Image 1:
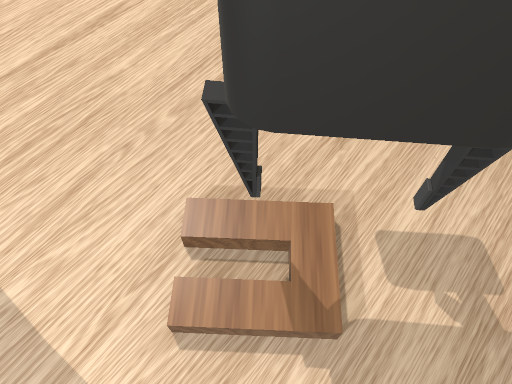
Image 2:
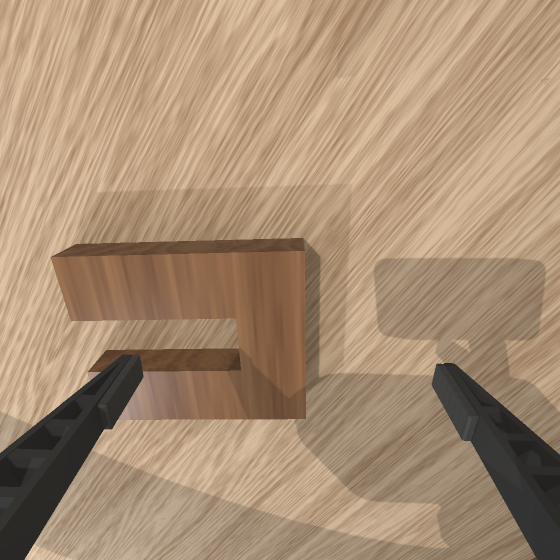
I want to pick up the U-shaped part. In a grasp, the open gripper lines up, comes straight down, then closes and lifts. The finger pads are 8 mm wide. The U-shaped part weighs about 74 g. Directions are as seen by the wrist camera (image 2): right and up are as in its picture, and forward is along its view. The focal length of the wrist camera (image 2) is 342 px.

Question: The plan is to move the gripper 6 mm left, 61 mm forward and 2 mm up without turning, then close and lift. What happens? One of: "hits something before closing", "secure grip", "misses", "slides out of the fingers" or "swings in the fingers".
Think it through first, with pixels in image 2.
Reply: Open fingertips: (181, 330) and (363, 335)
Their height above the table: 6 mm
Way in: clear.
The fingers overlap it by 12 mm from their tips.
Width at the pads: 29 mm
Once gripped, the pads press on it head-on.
Weight: about 74 g
Center of mass: (205, 335), 33 mm horizontally from the middle of where it's gripped
The pads can hold that.
Answer: secure grip

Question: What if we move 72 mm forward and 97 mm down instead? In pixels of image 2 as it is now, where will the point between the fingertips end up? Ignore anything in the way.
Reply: (283, 523)

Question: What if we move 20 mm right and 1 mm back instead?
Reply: (352, 370)

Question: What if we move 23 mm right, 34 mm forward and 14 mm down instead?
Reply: (342, 381)

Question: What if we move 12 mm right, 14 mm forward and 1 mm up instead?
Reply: (320, 355)

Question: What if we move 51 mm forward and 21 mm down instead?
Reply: (284, 385)

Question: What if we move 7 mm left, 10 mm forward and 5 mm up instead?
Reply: (264, 346)

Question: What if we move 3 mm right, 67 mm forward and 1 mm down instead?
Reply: (288, 337)

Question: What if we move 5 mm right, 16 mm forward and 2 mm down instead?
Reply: (301, 364)
